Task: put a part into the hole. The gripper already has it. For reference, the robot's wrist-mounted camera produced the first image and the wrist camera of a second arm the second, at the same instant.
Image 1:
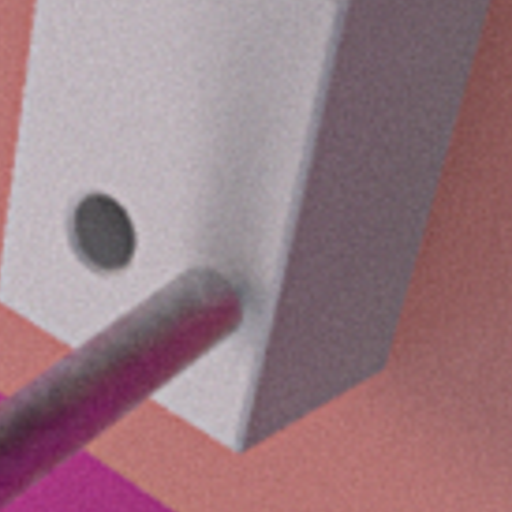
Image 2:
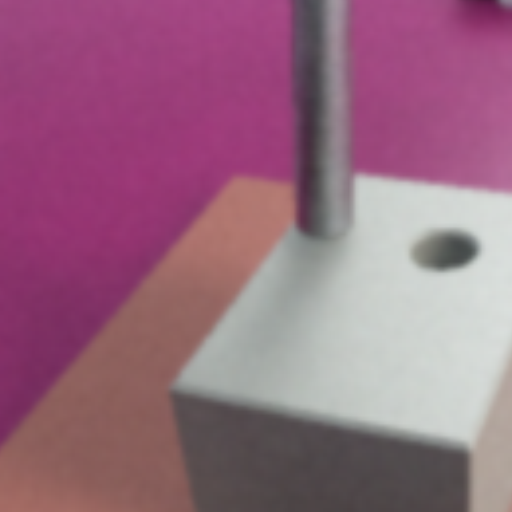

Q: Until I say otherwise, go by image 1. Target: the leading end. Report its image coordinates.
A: [215, 297]

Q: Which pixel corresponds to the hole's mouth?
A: [100, 233]

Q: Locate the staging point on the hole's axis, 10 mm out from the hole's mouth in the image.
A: [29, 264]

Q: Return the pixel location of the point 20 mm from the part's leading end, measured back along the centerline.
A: [66, 407]

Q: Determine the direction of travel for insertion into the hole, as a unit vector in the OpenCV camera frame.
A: [0.74, -0.30, 0.60]

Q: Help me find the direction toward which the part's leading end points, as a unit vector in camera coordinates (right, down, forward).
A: [0.74, -0.47, 0.49]

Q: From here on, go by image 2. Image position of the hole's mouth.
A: [442, 248]

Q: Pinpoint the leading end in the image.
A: [324, 230]

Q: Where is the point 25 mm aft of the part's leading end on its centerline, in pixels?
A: [322, 31]

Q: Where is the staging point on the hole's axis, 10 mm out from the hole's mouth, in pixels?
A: [440, 176]

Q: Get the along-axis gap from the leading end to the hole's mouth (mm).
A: 0.7 mm

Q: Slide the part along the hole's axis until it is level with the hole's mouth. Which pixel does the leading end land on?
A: [325, 235]

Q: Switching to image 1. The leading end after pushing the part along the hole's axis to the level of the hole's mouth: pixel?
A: [220, 294]

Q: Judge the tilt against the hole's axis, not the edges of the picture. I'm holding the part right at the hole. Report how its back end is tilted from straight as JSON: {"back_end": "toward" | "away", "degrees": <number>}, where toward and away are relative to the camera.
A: {"back_end": "away", "degrees": 8}

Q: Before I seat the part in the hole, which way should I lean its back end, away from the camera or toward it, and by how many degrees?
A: Toward the camera, by 8 degrees.

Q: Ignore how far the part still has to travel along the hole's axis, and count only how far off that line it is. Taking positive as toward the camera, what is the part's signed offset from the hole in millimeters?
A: +11.0 mm

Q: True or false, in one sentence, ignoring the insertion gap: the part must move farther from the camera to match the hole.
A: True, it must move farther from the camera.

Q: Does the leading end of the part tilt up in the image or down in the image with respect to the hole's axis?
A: up

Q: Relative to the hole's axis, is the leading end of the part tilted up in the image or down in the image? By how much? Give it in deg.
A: up, 8°

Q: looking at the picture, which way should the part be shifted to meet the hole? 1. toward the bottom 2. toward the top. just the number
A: 2

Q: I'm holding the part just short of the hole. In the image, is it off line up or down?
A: down

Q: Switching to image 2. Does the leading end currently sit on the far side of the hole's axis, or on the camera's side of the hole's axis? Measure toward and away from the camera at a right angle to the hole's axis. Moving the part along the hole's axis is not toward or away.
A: far side

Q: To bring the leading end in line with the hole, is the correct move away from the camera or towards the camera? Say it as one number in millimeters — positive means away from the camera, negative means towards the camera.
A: -4.6
